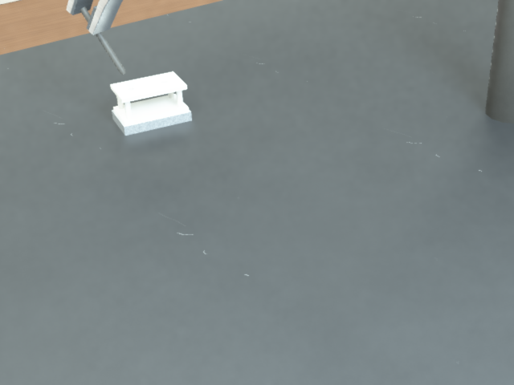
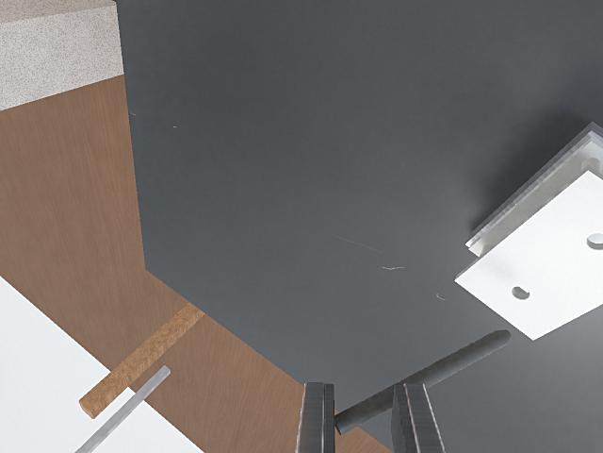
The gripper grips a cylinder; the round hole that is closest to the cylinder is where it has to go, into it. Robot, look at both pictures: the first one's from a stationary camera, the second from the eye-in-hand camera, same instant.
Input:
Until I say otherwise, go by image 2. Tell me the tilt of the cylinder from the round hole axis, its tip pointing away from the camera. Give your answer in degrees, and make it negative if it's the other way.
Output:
-3
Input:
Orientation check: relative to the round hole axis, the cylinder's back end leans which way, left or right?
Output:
left
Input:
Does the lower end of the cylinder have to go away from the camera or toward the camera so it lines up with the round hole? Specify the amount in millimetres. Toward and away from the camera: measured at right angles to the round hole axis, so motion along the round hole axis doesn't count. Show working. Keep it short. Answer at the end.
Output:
Image 2: tip at (507, 333), round hole at (520, 293)
Image 1: tip at (124, 74), round hole at (130, 88)
Let g be the gap along the axis, d the offset away from image 2's camera, and s the offset to the right in image 2
s ≈ -0.7 mm
In image 2 it looks 13.5 mm out along the axis: 0.64 g + 0.77 d = 13.5
In image 1 it looks 12.7 mm out along the axis: 0.92 g - 0.28 d - 0.28 s = 12.7
Solving: g = 15.1 mm, d = 5.0 mm
Answer: toward, 5.0 mm
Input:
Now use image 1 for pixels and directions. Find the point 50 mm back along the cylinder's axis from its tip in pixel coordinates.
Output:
(90, 21)
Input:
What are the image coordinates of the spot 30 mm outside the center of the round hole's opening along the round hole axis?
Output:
(126, 55)
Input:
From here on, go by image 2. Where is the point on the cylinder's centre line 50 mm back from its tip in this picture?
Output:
(372, 406)
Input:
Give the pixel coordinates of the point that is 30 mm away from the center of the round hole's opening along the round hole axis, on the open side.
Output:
(503, 358)
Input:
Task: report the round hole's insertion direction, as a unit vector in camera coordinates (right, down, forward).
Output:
[0.53, -0.51, 0.68]
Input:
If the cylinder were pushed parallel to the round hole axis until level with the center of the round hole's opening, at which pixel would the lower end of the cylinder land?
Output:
(515, 303)
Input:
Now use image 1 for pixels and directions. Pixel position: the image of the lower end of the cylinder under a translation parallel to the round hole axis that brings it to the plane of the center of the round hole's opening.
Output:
(126, 90)
